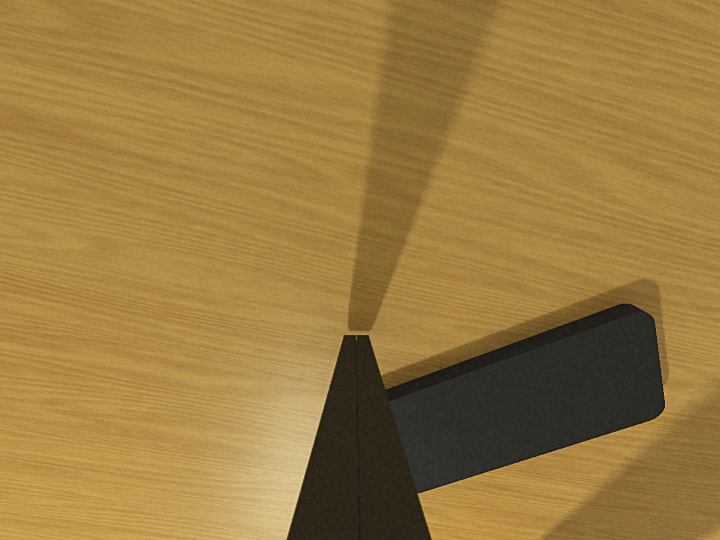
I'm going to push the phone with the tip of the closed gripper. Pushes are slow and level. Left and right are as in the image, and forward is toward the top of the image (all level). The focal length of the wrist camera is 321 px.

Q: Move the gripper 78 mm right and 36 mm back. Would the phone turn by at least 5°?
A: No
